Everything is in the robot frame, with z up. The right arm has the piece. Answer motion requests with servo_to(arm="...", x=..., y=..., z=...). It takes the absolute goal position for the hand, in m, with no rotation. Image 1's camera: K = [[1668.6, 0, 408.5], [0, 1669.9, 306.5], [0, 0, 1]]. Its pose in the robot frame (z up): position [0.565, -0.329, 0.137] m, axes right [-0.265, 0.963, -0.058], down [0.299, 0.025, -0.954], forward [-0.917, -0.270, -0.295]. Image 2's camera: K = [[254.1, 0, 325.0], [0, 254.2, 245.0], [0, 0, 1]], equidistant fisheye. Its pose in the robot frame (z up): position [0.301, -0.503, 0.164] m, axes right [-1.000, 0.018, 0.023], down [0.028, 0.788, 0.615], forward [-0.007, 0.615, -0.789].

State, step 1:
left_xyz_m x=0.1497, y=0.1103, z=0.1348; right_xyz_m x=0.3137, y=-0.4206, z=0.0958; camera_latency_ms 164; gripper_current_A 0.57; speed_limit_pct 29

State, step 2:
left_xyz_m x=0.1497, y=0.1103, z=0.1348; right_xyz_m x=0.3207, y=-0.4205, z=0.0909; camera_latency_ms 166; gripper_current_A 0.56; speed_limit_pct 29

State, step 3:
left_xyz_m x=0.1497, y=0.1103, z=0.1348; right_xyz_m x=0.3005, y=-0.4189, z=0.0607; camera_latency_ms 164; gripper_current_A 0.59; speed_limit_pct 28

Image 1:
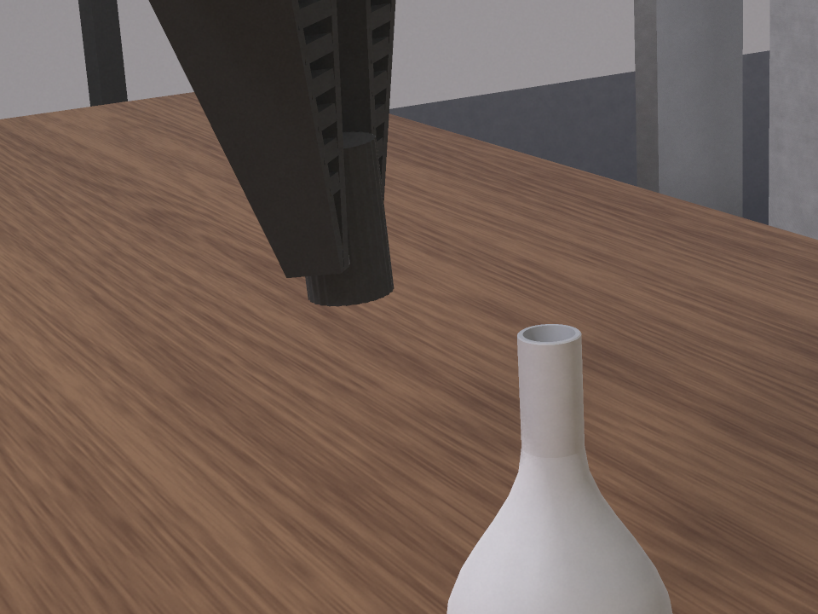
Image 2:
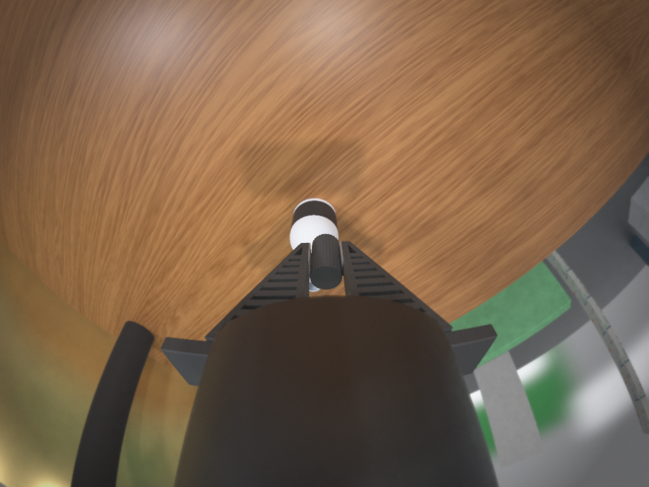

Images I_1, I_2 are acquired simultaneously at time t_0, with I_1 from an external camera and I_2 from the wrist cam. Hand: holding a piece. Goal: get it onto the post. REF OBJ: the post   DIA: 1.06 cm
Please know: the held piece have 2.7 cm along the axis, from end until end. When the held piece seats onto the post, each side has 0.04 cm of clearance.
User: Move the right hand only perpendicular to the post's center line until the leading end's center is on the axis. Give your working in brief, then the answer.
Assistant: Now at x=0.3005, y=-0.4189, z=0.0607
Move by x=0.0087, y=0.0366, z=0.0000
x: 0.3005 + 0.0087 = 0.3092
y: -0.4189 + 0.0366 = -0.3823
z: 0.0607 + 0.0000 = 0.0607
Final answer: servo_to(arm="right", x=0.3092, y=-0.3823, z=0.0607)

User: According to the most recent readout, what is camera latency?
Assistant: 164 ms
